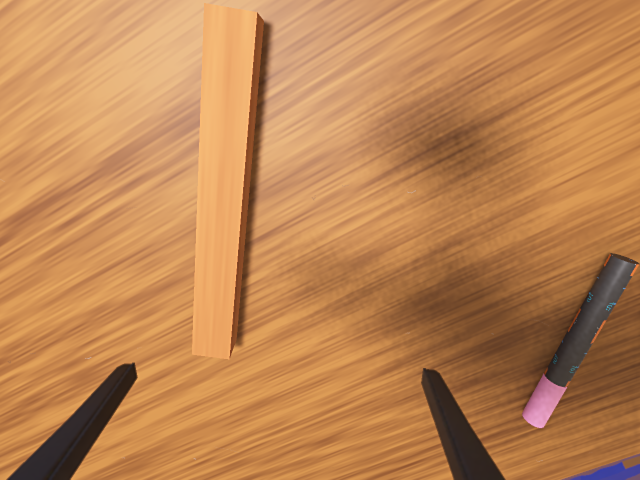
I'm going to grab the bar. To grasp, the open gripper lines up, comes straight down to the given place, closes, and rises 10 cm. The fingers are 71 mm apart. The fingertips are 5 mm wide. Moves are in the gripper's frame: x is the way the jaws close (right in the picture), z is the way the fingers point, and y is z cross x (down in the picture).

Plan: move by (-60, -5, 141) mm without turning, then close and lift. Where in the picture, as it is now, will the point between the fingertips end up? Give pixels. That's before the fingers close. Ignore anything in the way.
(204, 200)

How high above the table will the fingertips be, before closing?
14 mm

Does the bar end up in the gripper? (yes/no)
yes

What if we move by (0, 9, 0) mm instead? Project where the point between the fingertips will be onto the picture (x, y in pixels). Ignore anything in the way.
(279, 400)

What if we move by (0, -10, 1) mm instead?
(278, 337)
